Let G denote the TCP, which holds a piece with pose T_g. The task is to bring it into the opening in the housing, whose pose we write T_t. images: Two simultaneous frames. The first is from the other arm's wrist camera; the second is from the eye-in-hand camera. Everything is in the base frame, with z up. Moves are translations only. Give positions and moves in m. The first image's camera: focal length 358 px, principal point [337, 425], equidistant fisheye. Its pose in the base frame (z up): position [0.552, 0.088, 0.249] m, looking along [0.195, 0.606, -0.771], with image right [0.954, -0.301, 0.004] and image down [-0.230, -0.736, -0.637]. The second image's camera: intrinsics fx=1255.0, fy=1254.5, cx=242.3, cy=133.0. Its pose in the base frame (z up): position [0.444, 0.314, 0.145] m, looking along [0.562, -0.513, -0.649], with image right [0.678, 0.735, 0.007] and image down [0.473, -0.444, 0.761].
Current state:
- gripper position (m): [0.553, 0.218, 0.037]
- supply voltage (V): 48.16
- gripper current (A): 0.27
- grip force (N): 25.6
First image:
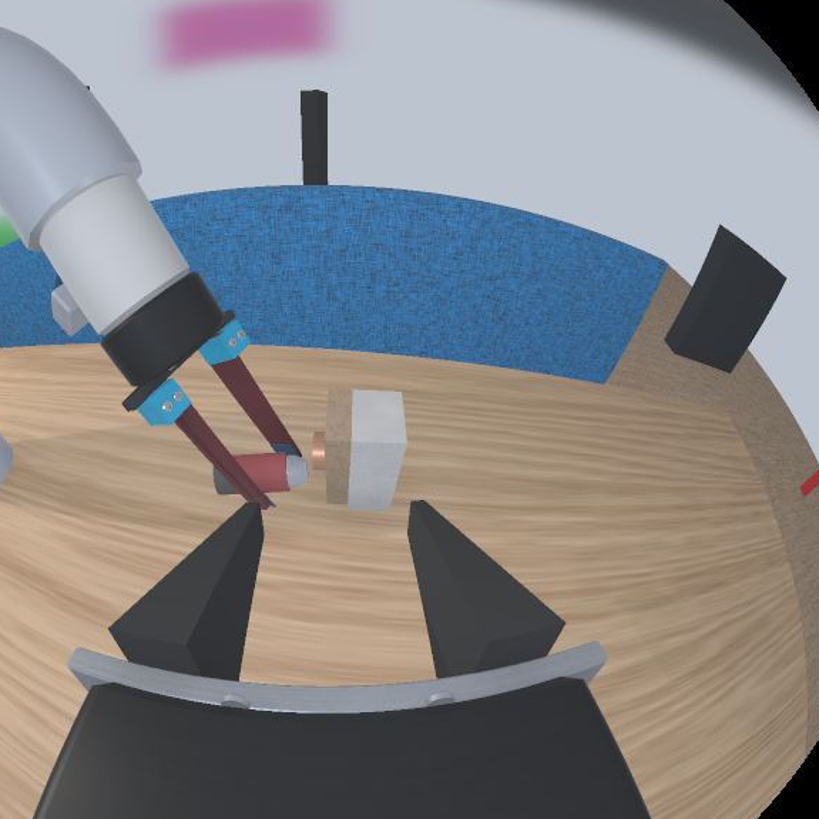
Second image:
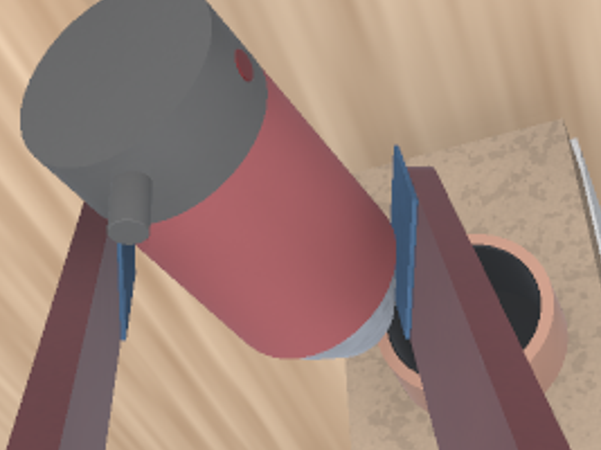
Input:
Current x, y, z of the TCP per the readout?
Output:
[0.553, 0.218, 0.037]
